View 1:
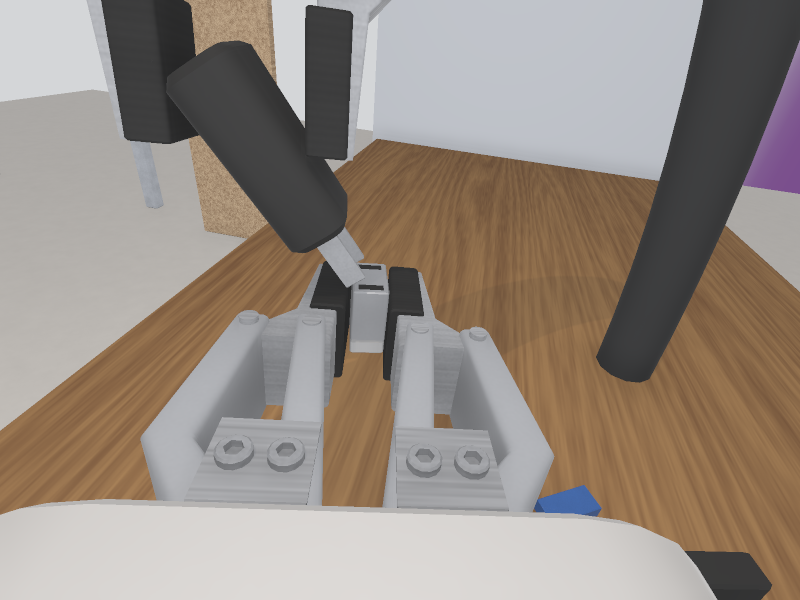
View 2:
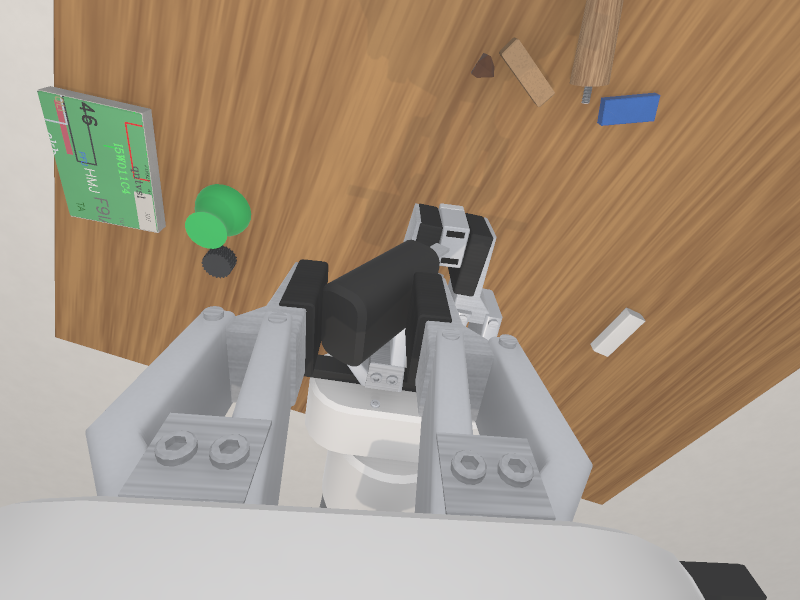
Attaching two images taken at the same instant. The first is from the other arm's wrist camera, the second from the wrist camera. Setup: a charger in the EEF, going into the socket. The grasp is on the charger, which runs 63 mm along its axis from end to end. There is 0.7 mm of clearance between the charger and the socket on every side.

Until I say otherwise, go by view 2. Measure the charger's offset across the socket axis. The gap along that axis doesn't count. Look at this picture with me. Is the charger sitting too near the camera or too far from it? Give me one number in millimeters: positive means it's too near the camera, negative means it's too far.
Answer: -2.5 mm
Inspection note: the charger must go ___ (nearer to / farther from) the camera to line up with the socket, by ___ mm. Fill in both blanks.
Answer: Nearer to, 2.5 mm
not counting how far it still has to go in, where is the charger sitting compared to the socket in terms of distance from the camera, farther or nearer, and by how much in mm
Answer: farther, 2.5 mm
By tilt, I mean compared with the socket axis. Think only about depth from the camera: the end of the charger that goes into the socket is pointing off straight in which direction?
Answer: Away from the camera
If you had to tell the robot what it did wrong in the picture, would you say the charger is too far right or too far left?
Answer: I'd say it's too far left.
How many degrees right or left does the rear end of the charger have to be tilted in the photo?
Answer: 32° right.
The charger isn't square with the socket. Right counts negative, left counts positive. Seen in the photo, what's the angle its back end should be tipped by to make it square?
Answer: -32°
